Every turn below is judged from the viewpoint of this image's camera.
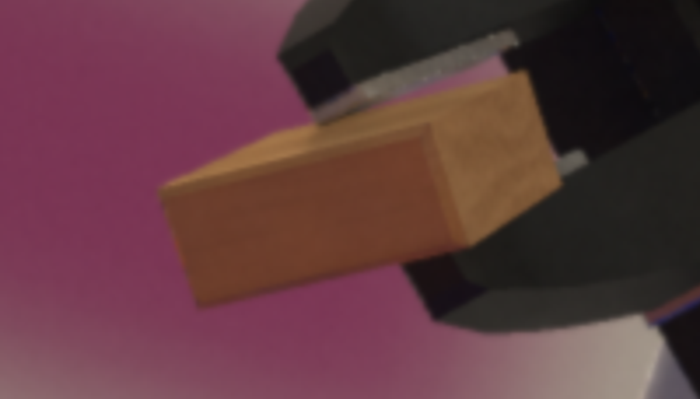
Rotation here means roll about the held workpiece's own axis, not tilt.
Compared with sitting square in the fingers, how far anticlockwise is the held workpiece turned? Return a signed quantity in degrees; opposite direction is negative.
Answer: -15
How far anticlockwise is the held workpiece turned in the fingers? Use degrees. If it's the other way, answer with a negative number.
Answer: -15
